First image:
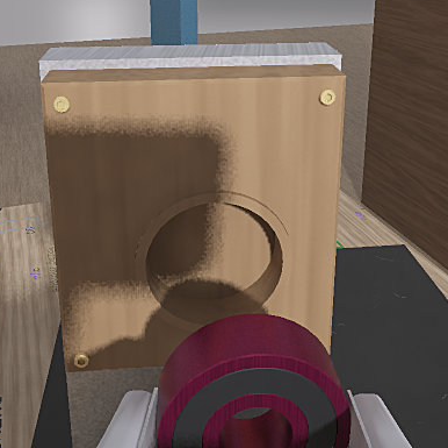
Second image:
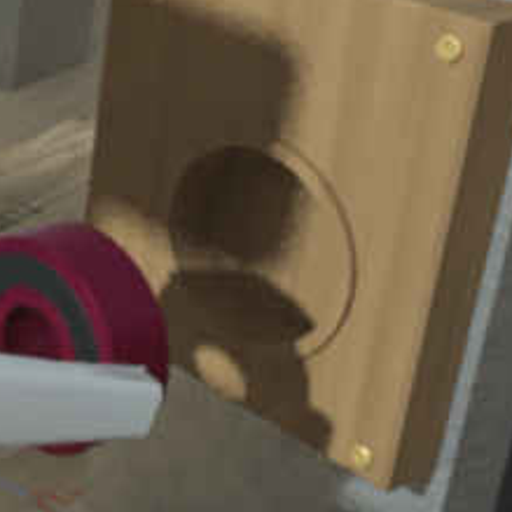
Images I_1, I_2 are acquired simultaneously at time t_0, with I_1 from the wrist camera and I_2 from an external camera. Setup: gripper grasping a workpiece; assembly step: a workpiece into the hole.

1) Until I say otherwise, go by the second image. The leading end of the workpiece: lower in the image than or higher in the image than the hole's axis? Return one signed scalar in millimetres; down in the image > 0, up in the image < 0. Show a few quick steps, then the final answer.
Leading end at (85, 328), hole at (247, 246)
Gap along the axis ≈ 45.9 mm
Pushed straight in, it lands at (258, 269)
Its miss has a component of 25.2 px down in the image
Scale that way ≈ 5.2 px/mm
Offset = 25.2 / 5.2 = 4.8 mm
Final answer: 4.8
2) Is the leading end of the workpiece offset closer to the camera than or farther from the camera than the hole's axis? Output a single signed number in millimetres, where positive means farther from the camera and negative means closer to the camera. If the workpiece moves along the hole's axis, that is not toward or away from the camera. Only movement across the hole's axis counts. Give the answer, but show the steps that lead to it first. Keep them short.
The second image: leading end at (85, 328), hole at (247, 246)
The first image: leading end at (247, 391), hole at (214, 265)
Let g be the gap along the axis, d the offset away from the second image's camera, and s the offset downward in the second image
s ≈ 4.9 mm
In the second image it looks 31.2 mm out along the axis: 0.69 g + 0.73 d - 0.01 s = 31.2
In the first image it looks 2.9 mm across the axis (right is positive): -0.86 d + 0.51 s = 2.9
Solving: g = 45.8 mm, d = -0.5 mm
Final answer: -0.5
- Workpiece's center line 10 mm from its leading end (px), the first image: (253, 426)
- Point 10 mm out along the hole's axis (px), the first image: (217, 285)
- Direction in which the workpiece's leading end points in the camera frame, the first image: [-0.10, -0.28, 0.96]
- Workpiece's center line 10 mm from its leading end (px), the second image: (43, 342)
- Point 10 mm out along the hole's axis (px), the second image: (212, 258)
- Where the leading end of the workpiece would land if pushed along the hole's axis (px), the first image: (226, 275)
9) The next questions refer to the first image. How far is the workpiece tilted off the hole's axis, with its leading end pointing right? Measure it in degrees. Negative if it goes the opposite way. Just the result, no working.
0
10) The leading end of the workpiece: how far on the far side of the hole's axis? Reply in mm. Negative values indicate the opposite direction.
4.0
